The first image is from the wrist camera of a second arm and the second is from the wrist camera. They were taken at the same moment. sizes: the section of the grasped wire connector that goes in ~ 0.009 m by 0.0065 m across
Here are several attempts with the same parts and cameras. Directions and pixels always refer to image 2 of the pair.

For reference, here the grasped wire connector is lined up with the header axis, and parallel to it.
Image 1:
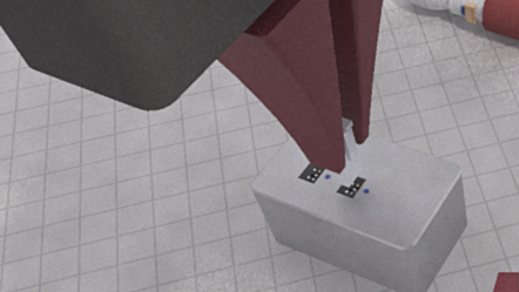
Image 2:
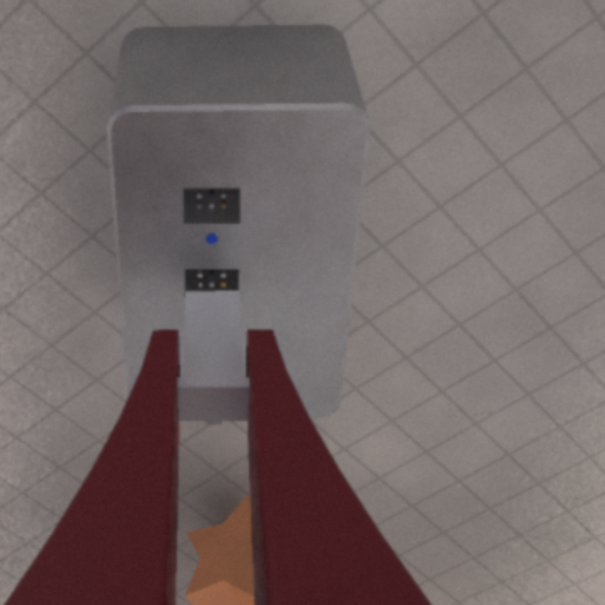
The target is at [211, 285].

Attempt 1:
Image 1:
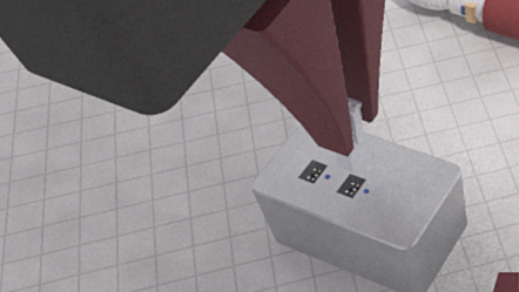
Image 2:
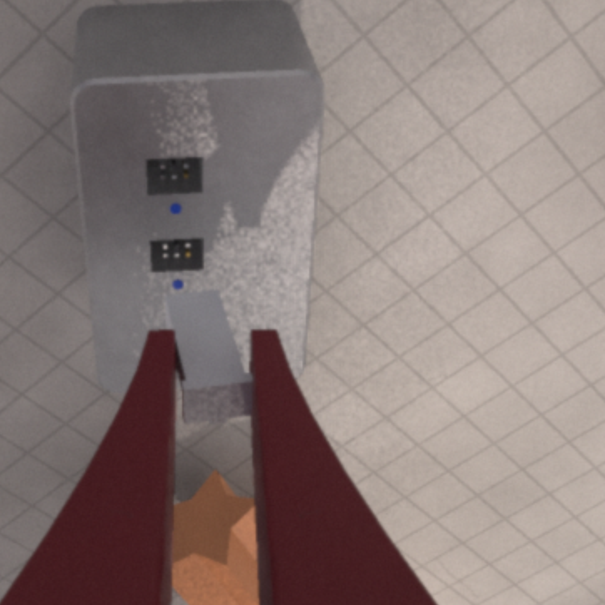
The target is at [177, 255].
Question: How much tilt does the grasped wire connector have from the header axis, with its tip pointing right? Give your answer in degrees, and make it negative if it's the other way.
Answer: -6
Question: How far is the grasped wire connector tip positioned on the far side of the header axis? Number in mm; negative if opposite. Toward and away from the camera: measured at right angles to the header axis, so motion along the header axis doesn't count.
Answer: 2

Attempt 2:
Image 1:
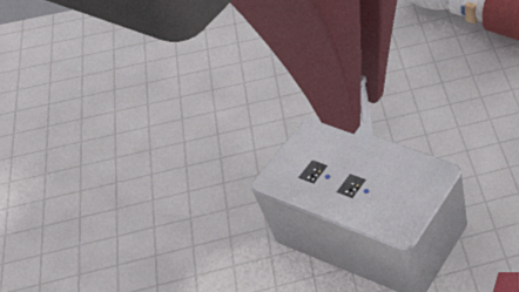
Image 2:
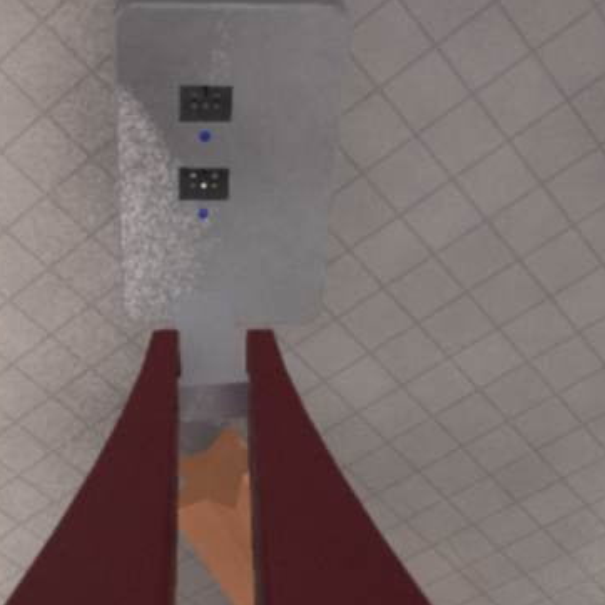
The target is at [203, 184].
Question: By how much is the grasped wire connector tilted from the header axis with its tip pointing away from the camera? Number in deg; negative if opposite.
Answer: 0
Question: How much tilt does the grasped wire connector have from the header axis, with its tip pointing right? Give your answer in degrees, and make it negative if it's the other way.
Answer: -4
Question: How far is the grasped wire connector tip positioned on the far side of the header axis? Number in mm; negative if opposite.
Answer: 9

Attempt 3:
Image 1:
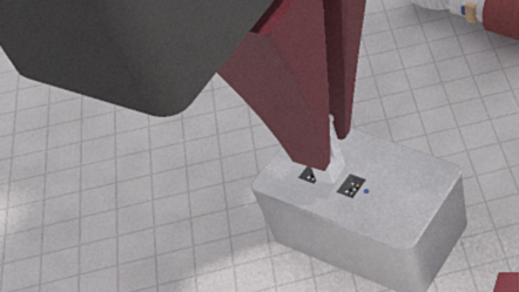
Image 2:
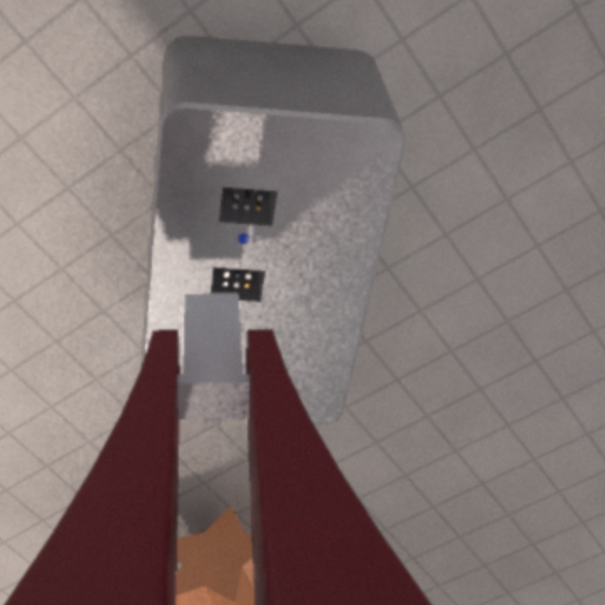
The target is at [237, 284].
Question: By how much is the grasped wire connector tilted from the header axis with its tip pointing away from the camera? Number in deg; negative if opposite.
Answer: 0
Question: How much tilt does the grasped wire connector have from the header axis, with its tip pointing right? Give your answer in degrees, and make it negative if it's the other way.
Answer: 0
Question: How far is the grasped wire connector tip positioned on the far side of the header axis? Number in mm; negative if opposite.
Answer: -3
